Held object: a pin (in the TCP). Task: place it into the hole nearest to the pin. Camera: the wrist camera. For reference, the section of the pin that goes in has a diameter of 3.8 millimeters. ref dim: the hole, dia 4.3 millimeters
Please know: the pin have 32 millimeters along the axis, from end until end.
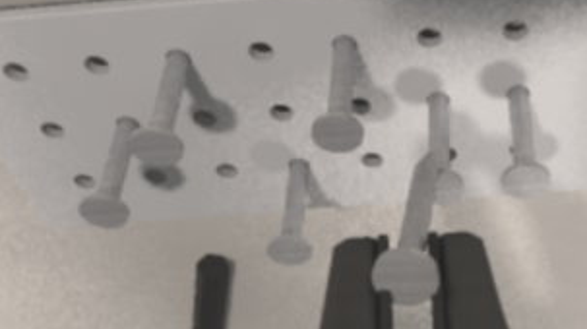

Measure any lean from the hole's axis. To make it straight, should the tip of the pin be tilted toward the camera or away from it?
The tip should be tilted 18° toward the camera.

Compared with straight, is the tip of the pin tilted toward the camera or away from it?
The tip is tilted 18° away from the camera.

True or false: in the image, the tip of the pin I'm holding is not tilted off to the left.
True
